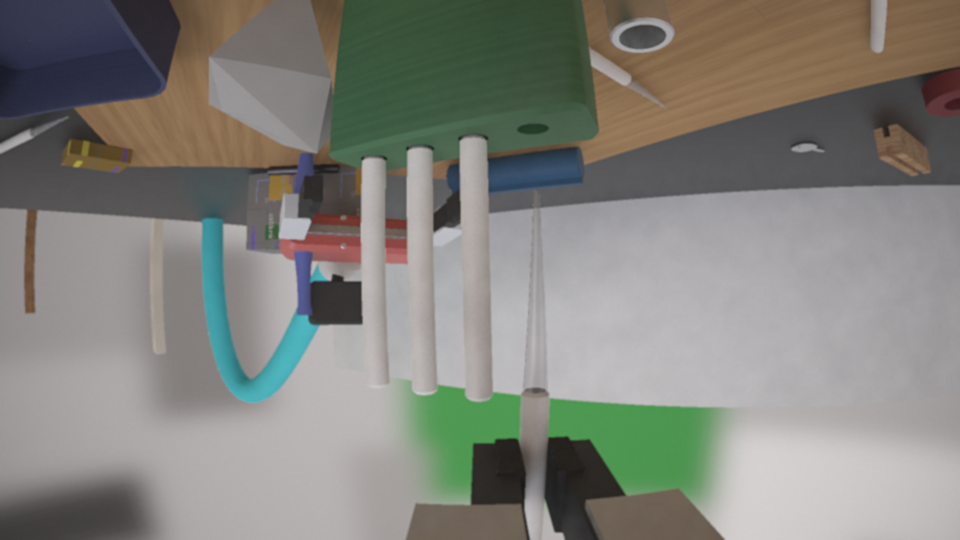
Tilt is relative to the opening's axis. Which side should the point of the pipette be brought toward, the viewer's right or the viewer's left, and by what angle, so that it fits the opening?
The viewer's left, 2°
